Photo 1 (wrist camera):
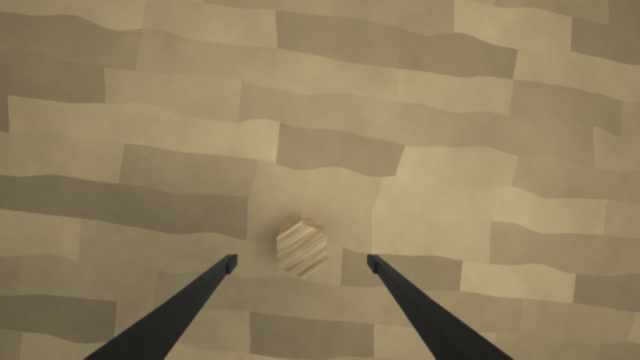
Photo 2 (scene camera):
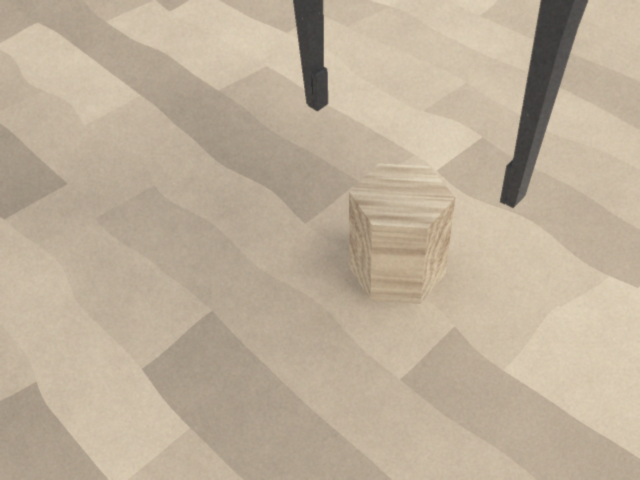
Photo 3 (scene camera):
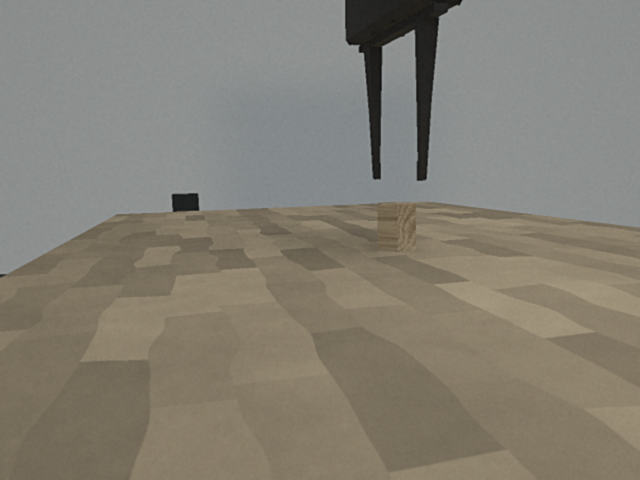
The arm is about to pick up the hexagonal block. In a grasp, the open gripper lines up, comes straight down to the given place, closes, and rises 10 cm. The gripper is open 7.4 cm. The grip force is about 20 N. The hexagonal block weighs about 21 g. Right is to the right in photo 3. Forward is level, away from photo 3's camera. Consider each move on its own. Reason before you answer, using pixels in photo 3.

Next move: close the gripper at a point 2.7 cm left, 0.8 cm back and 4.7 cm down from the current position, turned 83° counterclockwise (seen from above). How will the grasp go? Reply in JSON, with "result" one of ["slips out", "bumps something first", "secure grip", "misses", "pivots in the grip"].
Open fingertips: [324, 238] and [408, 233]
Their height above the table: 1.3 cm
Way in: a finger hits the hexagonal block at [407, 203].
Answer: {"result": "bumps something first"}

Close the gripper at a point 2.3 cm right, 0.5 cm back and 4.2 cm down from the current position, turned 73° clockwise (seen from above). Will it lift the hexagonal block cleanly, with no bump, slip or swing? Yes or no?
Open fingertips: [394, 233] and [453, 225]
Their height above the table: 1.7 cm
Way in: clear.
The fingers overlap it by 2.3 cm from their tips.
They only catch its edge, so the first finger pushes it aside.
Answer: No

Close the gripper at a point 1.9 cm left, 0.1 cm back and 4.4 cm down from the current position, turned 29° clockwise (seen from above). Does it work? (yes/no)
Open fingertips: [373, 237] and [377, 226]
Their height above the table: 1.5 cm
Way in: clear.
The fingers overlap it by 2.4 cm from their tips.
They only catch its edge, so the first finger pushes it aside.
Answer: no

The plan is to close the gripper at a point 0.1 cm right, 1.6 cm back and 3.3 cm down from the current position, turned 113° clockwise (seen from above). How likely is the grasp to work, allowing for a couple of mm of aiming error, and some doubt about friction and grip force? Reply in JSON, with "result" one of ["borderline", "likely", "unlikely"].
Open fingertips: [356, 221] and [446, 219]
Their height above the table: 2.6 cm
Way in: clear.
The fingers overlap it by 1.4 cm from their tips.
They only catch its edge, so the first finger pushes it aside.
Answer: {"result": "unlikely"}

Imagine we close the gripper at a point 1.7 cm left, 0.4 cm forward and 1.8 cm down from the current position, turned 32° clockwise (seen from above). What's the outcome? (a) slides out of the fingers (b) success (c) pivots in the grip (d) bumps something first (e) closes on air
Open fingertips: [372, 204] and [381, 198]
Their height above the table: 4.2 cm
Way in: clear.
Between the pads: nothing. They close 0.2 cm short of it.
Answer: e

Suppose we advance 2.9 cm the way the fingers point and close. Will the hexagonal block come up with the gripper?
Open fingertips: [378, 211] and [419, 217]
Their height above the table: 3.0 cm
Way in: clear.
The fingers overlap it by 0.9 cm from their tips.
Width at the pads: 3.2 cm
Once gripped, the pads press on it head-on.
Weight: about 21 g
Center of mass: [396, 225], 0.1 cm horizontally from the middle of where it's gripped
The pads can hold that.
Answer: Yes
